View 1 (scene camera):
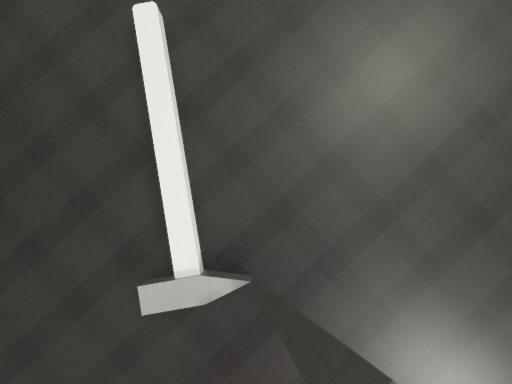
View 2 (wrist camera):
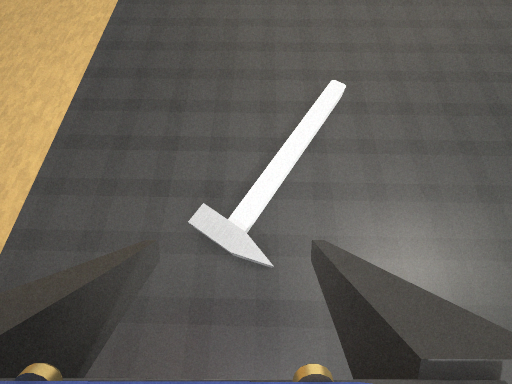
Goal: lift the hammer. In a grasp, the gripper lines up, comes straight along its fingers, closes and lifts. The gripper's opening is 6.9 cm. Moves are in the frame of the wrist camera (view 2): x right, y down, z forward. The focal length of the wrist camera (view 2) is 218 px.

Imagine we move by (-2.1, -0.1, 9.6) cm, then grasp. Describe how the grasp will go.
It's held firmly, and lifts cleanly.

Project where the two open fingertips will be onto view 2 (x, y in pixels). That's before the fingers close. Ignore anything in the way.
(182, 220) and (259, 220)

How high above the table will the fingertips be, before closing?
1.2 cm

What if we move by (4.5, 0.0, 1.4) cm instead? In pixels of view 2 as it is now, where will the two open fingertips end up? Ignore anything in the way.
(257, 242) and (390, 242)

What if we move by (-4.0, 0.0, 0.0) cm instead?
(70, 249) and (222, 249)

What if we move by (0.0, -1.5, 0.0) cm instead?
(159, 217) and (311, 217)

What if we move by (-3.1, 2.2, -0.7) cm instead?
(77, 306) and (241, 306)
